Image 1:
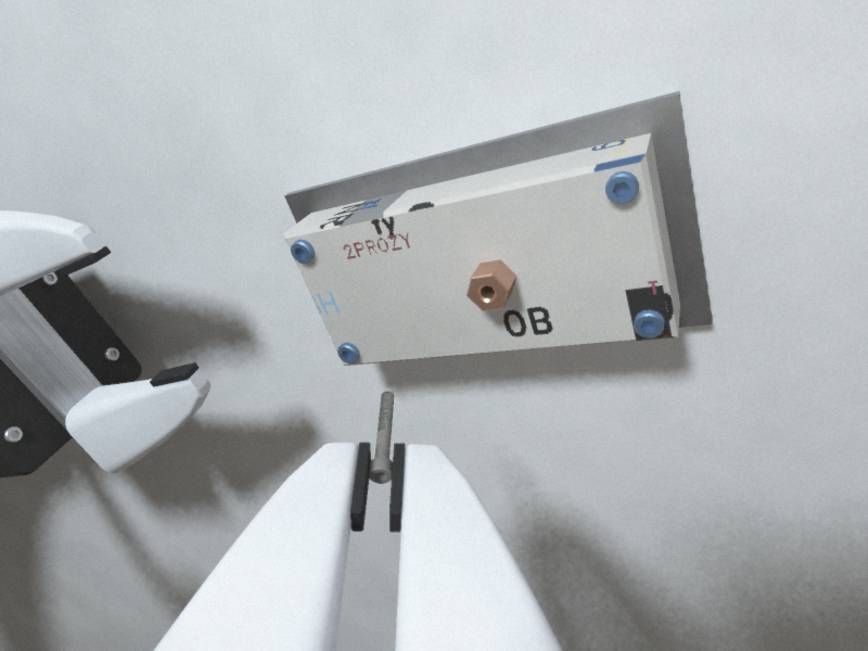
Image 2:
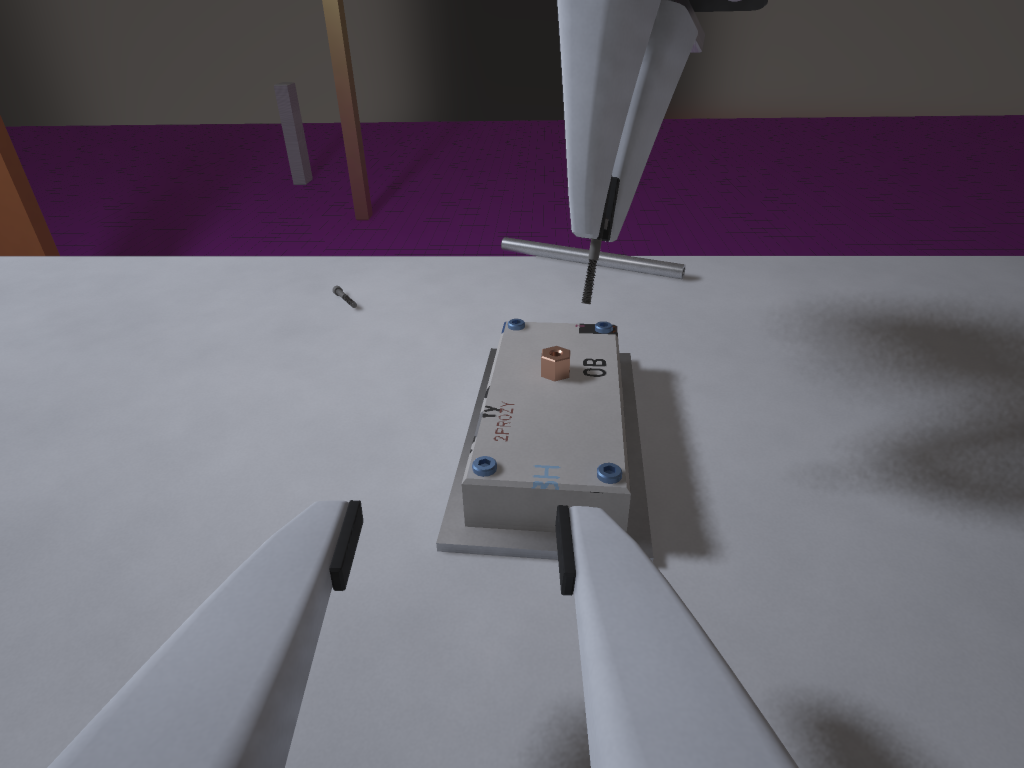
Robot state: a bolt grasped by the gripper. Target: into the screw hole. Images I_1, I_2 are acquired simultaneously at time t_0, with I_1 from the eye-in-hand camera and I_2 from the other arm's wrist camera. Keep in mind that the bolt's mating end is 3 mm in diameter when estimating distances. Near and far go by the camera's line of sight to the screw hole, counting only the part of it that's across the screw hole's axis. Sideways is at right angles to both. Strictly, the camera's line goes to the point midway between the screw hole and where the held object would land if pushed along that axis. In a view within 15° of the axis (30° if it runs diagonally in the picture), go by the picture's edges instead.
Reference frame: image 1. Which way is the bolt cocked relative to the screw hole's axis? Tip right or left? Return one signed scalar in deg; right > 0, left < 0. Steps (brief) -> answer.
Tip at (387, 395)
20 mm back along its center line: (381, 461)
If it were straight, that would be at (346, 457)
The difference has a component of 32.3 px right
At about 5.07 px/mm, that's 32.3 / 5.07 = 6.4 mm
Its tail end leans asin(6.4 / 20) = 19° that way, so its tip points left
Answer: -19
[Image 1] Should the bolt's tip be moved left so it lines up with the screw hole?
No
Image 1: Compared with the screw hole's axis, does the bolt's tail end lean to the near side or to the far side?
Near side
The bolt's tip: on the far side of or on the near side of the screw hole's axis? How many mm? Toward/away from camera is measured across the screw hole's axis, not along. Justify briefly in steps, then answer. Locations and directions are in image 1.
Image 1: tip at (387, 395), screw hole at (486, 293)
Image 2: tip at (585, 303), screw hole at (555, 352)
Let g be the gap along the axis, d the offset away from image 1's camera, and s the offset to the right in image 1
s ≈ -6.7 mm
In image 1 it looks 30.7 mm out along the axis: 0.55 g + 0.83 d + 0.03 s = 30.7
In image 2 it looks 14.2 mm out along the axis: 0.87 g - 0.36 d + 0.33 s = 14.2
Solving: g = 26.9 mm, d = 19.4 mm
Answer: 19.4 mm to the far side
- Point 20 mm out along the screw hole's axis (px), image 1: (460, 338)
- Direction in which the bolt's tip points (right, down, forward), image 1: [0.00, -0.55, 0.83]
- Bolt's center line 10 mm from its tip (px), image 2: (591, 268)
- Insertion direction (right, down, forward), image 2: [0.02, 0.85, 0.53]
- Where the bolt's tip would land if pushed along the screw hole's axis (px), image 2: (581, 383)
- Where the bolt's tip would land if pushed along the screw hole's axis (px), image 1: (430, 332)
